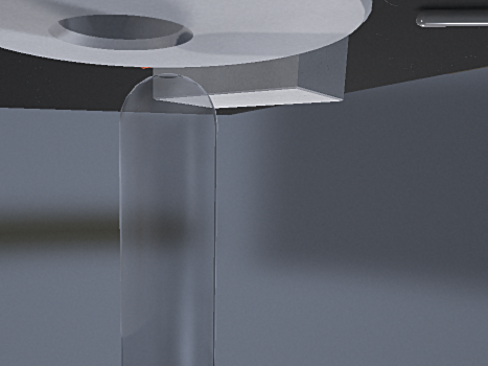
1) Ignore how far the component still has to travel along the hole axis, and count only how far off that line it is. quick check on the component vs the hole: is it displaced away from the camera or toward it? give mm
away from the camera, 6.6 mm

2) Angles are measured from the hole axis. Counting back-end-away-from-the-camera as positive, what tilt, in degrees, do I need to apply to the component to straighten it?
6 degrees

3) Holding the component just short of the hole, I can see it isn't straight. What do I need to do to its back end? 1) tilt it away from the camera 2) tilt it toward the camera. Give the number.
1

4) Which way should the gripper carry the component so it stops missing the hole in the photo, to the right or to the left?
It should carry it to the left.

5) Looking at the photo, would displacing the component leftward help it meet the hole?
Yes
